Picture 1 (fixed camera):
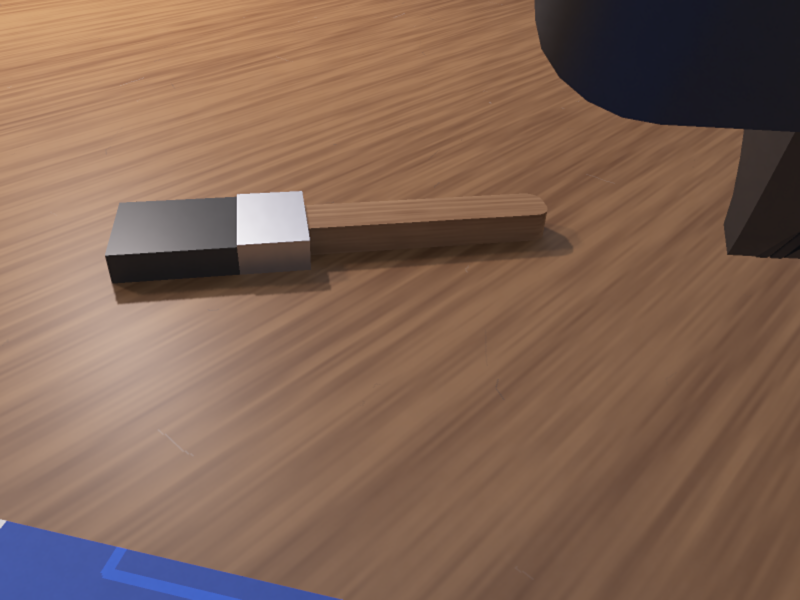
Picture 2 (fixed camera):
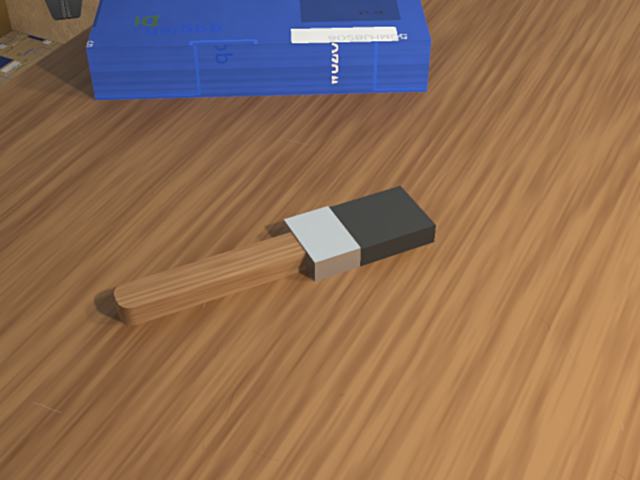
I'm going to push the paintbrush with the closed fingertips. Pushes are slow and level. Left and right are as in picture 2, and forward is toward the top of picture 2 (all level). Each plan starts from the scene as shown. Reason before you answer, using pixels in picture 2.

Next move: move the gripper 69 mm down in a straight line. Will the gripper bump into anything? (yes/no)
Path of the gripper's tip: (66, 18) to (87, 123)
Height above the table: 86 mm to 17 mm
Nothing is in the way.
Answer: no

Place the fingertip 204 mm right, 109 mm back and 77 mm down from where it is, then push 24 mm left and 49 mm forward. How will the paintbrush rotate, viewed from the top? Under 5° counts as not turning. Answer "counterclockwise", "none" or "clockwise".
Center of mass: (299, 250)
Path: (447, 255) to (395, 196)
Looking along the push, its line passes 66 mm right of the center of mass.
Pushing on the right turns it counterclockwise.
Answer: counterclockwise
